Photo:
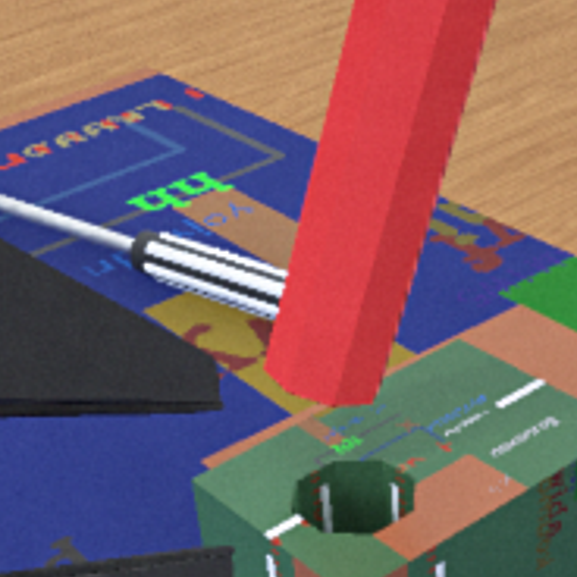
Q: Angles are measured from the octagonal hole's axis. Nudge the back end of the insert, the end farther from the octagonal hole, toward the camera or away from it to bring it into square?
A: Toward the camera
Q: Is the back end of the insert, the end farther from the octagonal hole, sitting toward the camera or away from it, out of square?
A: Away from it
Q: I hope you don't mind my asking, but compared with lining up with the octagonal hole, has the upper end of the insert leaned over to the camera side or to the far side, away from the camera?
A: Far side
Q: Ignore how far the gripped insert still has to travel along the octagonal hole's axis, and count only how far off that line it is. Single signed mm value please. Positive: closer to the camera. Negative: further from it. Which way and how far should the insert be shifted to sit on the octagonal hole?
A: 16
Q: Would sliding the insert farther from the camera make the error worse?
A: Yes
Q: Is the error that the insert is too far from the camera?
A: Yes
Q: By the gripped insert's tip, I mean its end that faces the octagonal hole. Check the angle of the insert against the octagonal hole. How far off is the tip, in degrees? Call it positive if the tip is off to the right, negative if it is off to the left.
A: -19°
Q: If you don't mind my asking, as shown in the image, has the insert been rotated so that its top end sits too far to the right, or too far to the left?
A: Its top end sits 19° too far to the right.
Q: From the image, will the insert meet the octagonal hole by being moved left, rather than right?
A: No
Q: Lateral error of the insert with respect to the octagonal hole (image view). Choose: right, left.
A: Left
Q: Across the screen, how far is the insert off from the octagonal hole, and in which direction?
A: 4 mm to the left
